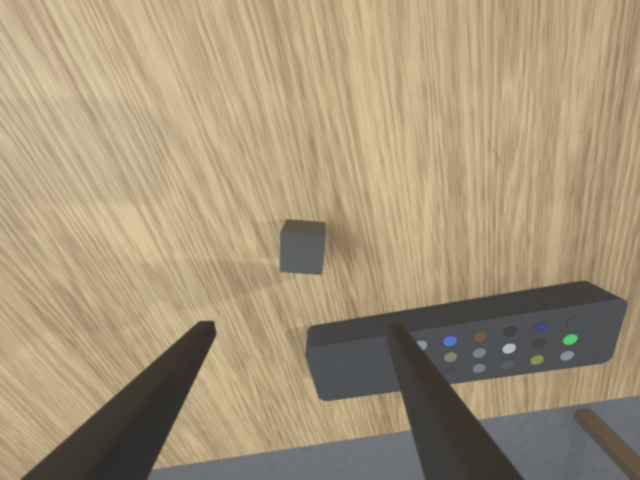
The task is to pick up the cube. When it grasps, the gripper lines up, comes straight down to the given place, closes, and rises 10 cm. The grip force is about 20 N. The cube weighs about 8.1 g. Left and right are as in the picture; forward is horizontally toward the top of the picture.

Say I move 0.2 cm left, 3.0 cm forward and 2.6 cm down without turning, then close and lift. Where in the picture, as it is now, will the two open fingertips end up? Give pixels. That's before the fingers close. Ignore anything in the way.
[227, 226] and [374, 228]

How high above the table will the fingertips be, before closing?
2.7 cm

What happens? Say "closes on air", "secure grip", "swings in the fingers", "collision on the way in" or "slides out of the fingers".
closes on air

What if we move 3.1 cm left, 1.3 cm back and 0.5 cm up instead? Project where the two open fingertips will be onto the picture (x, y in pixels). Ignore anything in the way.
[131, 365] and [301, 368]

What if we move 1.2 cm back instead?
[220, 352] and [383, 354]

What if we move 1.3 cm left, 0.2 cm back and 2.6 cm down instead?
[211, 292] and [344, 294]

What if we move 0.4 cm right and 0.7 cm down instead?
[233, 315] and [392, 317]

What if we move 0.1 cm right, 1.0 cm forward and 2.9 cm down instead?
[241, 265] and [374, 267]

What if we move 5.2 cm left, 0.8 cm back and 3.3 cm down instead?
[143, 293] and [264, 294]

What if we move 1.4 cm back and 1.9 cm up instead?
[197, 407] and [396, 410]
